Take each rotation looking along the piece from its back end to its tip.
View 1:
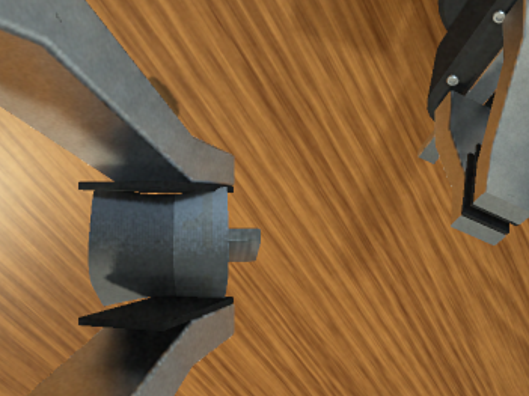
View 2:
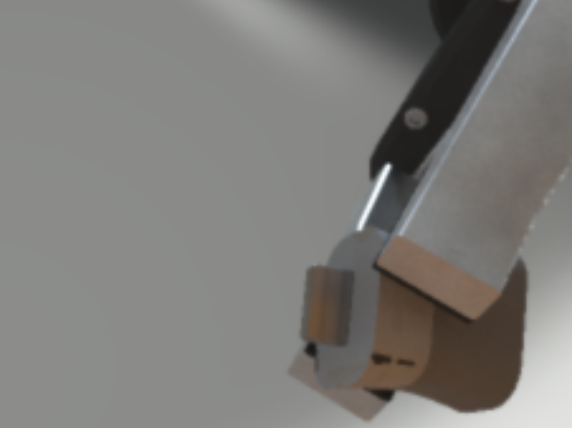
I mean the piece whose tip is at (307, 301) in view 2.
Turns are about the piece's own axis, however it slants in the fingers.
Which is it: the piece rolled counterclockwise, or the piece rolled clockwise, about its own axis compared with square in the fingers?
Counterclockwise
